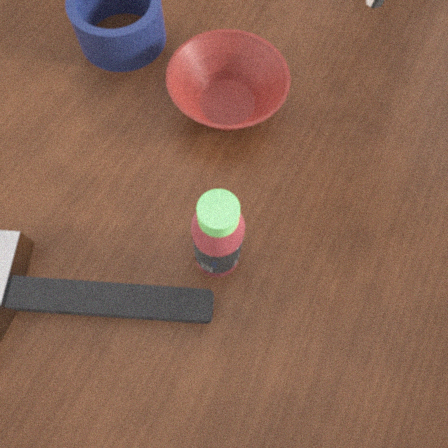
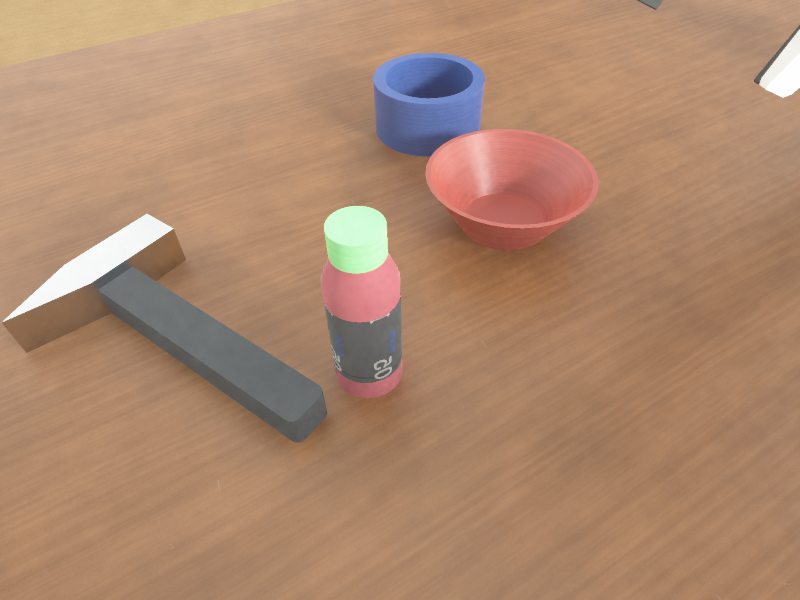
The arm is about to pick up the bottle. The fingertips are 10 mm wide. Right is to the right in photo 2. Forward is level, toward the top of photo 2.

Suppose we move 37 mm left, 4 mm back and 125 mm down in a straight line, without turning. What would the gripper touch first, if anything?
Nothing
